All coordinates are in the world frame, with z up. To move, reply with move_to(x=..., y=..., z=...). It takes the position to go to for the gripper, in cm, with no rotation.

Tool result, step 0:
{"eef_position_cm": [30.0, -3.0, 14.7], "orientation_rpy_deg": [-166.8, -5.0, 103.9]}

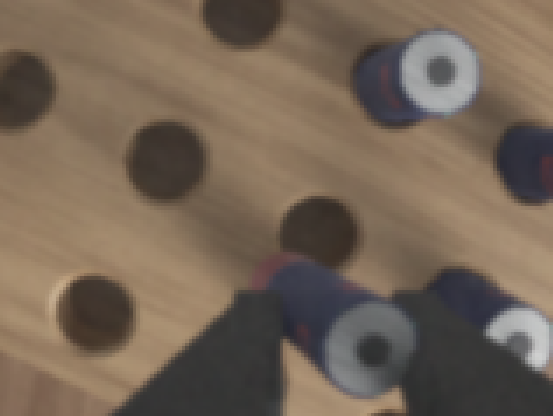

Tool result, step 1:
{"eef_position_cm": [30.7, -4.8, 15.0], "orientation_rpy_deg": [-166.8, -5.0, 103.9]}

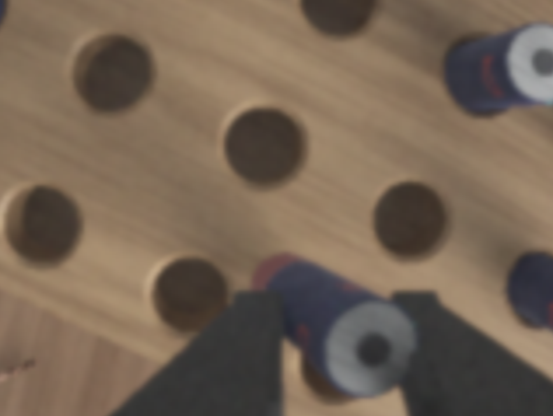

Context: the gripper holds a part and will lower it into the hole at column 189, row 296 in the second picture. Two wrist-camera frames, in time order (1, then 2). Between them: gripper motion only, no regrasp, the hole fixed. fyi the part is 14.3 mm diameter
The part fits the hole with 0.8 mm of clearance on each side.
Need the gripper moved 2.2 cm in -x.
move_to(x=28.5, y=-4.8, z=15.0)

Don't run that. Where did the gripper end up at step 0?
[30.0, -3.0, 14.7]
